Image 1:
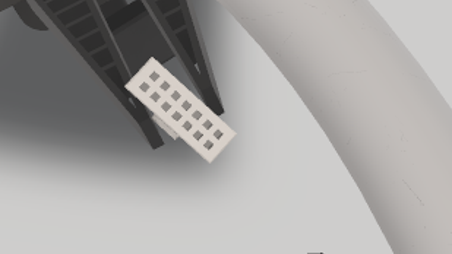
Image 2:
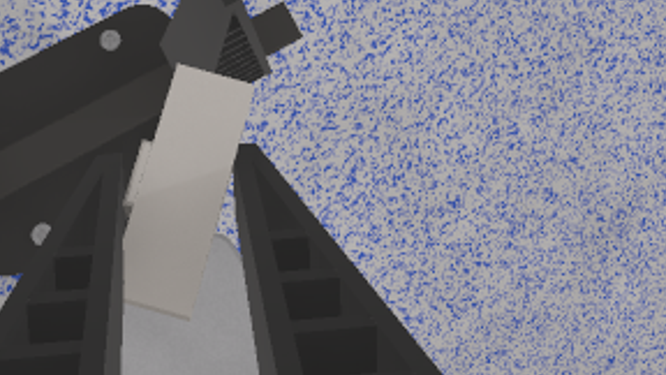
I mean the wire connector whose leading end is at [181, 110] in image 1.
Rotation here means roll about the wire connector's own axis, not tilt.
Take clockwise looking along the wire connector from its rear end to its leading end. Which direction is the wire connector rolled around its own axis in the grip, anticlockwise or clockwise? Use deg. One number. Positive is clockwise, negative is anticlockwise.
20
